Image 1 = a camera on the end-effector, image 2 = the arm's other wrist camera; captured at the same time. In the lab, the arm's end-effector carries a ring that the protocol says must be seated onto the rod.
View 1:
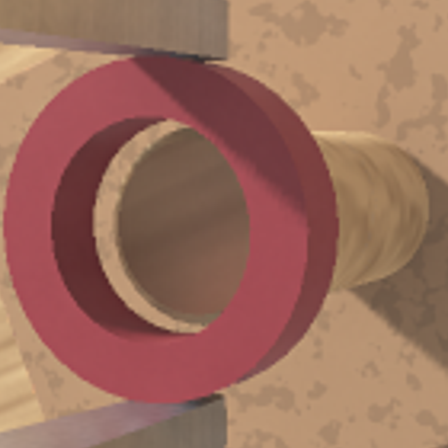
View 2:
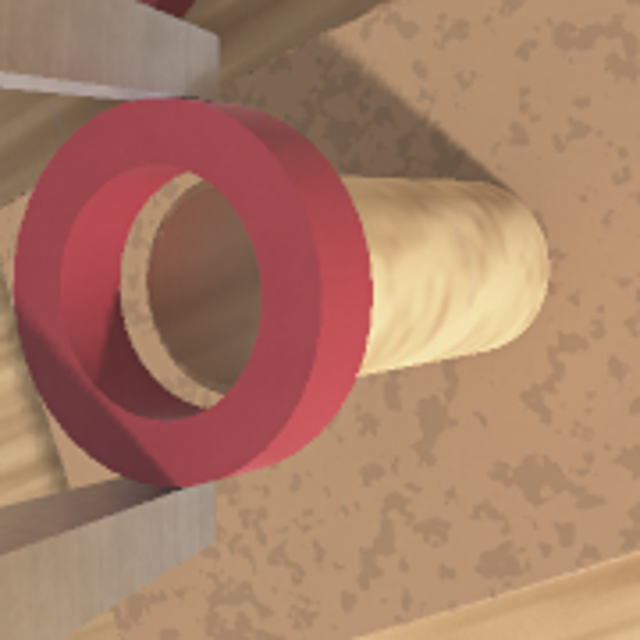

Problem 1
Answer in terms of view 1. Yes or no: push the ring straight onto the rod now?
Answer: Yes. It's lined up and straight, so guide it straight on.
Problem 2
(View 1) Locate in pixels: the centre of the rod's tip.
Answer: (194, 227)
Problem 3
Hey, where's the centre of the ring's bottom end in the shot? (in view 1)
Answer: (186, 226)
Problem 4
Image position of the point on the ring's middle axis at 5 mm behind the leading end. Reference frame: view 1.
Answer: (162, 229)
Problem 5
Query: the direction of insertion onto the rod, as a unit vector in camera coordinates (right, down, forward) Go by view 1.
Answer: [0.18, -0.02, 0.98]
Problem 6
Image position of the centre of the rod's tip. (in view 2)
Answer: (226, 285)
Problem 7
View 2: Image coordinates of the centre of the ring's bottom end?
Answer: (214, 288)
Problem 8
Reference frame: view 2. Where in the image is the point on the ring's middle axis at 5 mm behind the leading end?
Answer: (178, 291)
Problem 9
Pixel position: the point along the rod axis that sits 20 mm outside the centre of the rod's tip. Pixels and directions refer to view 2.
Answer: (72, 297)
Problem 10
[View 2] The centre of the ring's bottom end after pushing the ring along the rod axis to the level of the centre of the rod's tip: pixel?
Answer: (226, 287)
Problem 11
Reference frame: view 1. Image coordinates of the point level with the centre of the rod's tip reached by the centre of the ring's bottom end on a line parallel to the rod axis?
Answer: (195, 225)
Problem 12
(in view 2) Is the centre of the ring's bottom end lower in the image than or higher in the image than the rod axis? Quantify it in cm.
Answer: 0.0 cm
